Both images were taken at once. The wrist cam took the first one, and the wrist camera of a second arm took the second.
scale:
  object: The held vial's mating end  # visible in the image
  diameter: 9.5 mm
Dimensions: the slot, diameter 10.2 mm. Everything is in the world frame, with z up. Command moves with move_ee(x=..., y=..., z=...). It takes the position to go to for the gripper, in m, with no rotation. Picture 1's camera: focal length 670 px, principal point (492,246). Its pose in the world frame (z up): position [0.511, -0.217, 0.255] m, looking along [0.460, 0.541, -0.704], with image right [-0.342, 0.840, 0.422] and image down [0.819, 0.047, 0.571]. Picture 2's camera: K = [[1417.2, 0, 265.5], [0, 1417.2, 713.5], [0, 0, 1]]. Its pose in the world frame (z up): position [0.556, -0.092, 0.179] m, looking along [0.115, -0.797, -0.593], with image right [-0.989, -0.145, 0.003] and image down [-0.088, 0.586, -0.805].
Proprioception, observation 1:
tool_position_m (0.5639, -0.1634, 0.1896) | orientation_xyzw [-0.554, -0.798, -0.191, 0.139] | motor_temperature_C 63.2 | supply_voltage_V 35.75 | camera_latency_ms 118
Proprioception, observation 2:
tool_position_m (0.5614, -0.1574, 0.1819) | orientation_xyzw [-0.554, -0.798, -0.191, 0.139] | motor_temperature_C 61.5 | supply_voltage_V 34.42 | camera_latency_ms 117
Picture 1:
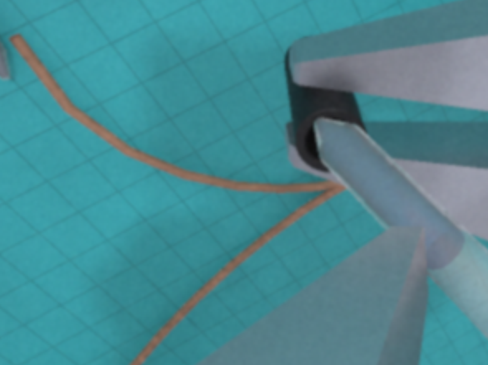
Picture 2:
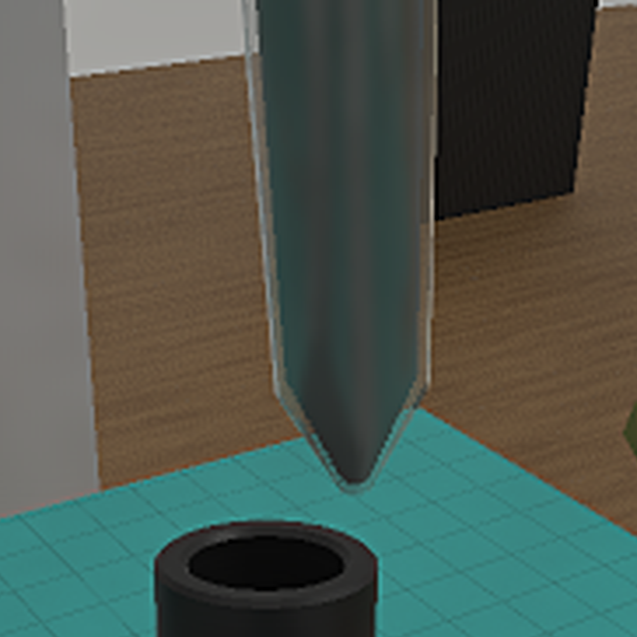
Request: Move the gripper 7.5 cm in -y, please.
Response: move_ee(x=0.5614, y=-0.2324, z=0.1819)

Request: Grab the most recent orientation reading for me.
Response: [-0.554, -0.798, -0.191, 0.139]

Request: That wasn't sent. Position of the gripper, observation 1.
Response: (0.5639, -0.1634, 0.1896)
